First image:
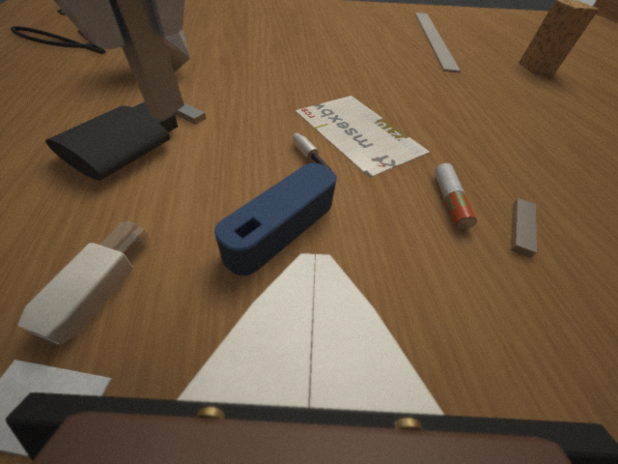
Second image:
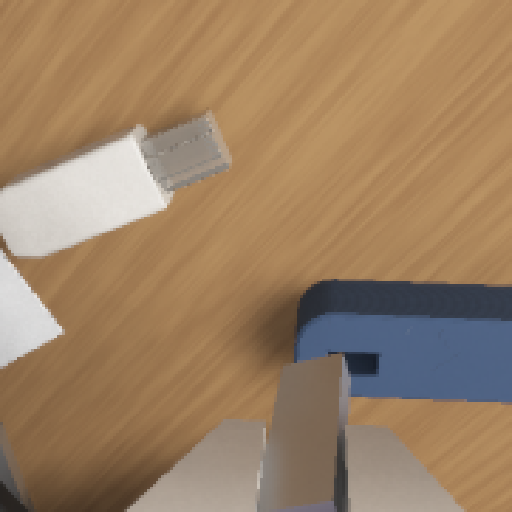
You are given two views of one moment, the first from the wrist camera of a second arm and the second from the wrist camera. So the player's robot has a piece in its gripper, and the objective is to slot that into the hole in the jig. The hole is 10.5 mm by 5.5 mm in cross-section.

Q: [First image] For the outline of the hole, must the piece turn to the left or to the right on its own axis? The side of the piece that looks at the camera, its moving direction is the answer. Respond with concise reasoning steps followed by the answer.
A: Across its tip, its midline runs from (157, 118) to (178, 103)
Matched to the hole, that would run from (153, 116) to (181, 104)
So it's rolled about 17° to the right
So: Left
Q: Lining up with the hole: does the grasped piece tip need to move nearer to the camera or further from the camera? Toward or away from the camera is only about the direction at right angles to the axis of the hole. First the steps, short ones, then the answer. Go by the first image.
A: The first image: tip at (168, 110), hole at (248, 227)
The second image: tip at (316, 371), hole at (352, 364)
Let g be the gap along the axis, d the offset away from the first image's camera, and s the offset to the right in the first image
s ≈ -17.8 mm
In the first image it looks 38.9 mm out along the axis: 0.65 g + 0.76 d + 0.08 s = 38.9
In the second image it looks 0.8 mm out along the axis: 0.47 g - 0.72 d + 0.52 s = 0.8
Solving: g = 44.4 mm, d = 15.0 mm
So: Nearer
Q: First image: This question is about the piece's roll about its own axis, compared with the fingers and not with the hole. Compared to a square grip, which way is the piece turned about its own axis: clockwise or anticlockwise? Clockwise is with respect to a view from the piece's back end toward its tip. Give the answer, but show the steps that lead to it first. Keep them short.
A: Across its tip, its midline runs from (157, 118) to (178, 103)
Square in the fingers, that would run from (153, 116) to (181, 104)
So it's rolled about 17° anticlockwise
So: Anticlockwise
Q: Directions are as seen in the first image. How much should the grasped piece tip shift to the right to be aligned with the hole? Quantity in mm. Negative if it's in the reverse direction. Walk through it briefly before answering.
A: Tip at (168, 110), hole at (248, 227)
Gap along the axis ≈ 44.8 mm
Pushed straight in, it lands at (199, 210)
Its miss has a component of 43.9 px to the left
Scale that way ≈ 2.47 px/mm
Offset = 43.9 / 2.47 = 17.8 mm
So: 17.8
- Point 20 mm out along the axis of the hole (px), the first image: (243, 191)
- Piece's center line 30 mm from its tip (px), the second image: (302, 482)
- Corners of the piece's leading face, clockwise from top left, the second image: (282, 365), (343, 352), (350, 378), (290, 390)
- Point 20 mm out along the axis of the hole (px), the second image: (355, 412)
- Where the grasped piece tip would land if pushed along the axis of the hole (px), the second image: (318, 267)
